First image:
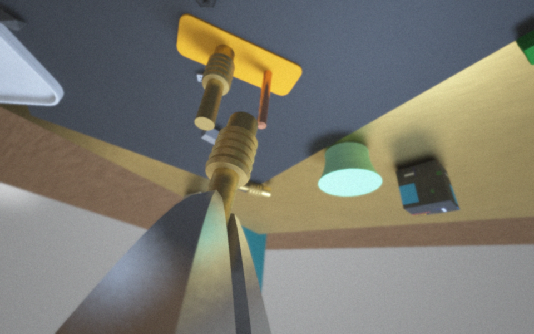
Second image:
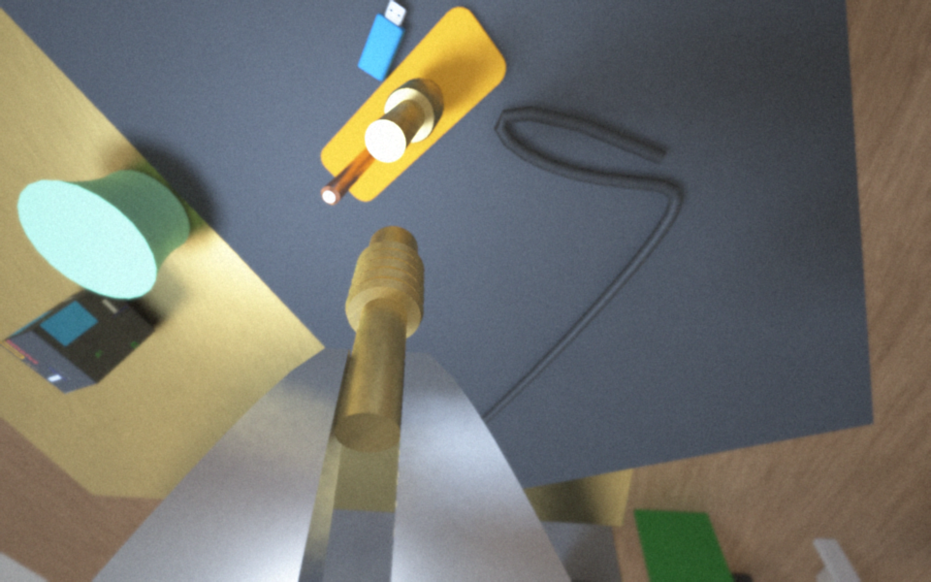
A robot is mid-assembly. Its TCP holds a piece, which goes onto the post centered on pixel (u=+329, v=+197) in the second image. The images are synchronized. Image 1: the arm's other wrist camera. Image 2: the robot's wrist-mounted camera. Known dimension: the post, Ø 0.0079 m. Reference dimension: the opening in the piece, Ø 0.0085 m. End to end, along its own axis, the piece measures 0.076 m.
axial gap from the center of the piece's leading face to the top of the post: 25.3 mm
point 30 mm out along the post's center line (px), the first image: (256, 161)
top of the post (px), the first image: (260, 127)

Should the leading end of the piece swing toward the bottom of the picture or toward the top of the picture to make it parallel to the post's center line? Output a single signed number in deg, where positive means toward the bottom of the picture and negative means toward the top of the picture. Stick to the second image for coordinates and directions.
1

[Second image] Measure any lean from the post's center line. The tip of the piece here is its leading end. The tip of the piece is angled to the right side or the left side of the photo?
It is angled to the left side.
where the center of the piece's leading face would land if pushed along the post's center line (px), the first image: (249, 92)

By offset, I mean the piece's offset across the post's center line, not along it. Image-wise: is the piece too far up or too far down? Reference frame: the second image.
Too far down

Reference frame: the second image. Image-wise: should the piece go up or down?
Up

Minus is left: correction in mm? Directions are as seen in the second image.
-32.4 mm
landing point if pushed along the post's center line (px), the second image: (408, 217)
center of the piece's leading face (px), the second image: (393, 247)
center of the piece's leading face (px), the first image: (243, 123)
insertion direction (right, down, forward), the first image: [0.10, -0.86, 0.50]
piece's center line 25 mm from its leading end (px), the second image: (388, 288)
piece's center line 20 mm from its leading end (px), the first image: (235, 148)
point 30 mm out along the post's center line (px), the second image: (296, 230)

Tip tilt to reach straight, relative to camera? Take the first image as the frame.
9° toward the camera.
